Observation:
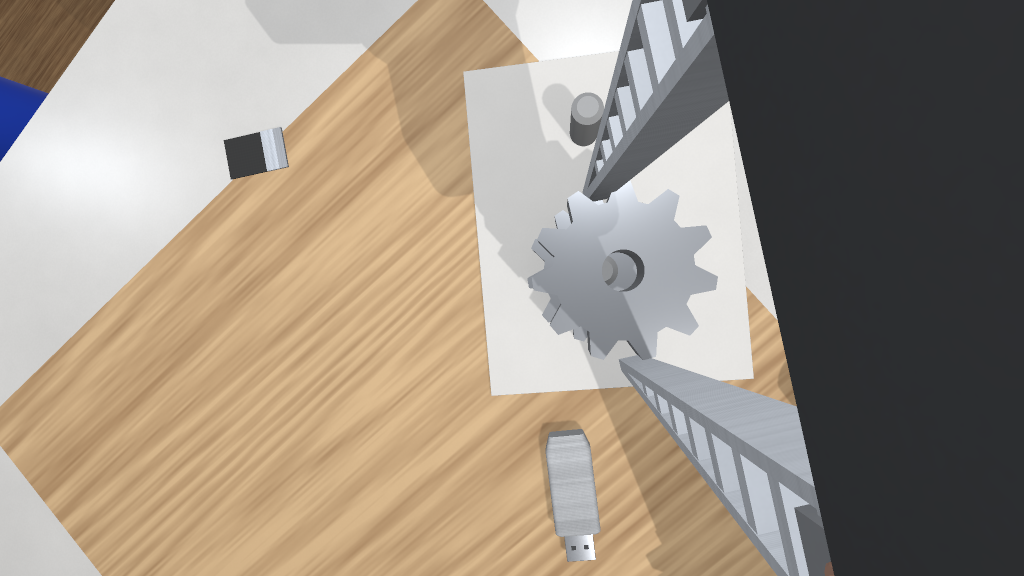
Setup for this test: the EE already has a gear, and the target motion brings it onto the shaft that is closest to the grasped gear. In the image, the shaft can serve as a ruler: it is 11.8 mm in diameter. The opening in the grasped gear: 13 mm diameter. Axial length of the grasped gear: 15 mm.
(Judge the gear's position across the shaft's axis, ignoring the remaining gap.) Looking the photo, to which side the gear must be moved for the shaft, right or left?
Left

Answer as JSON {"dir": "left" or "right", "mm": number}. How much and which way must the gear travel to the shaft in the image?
{"dir": "left", "mm": 4.2}

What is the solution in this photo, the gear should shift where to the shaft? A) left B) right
A

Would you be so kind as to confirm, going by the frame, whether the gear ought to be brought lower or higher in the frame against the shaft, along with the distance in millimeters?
Higher, 0.7 mm

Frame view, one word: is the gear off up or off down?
down
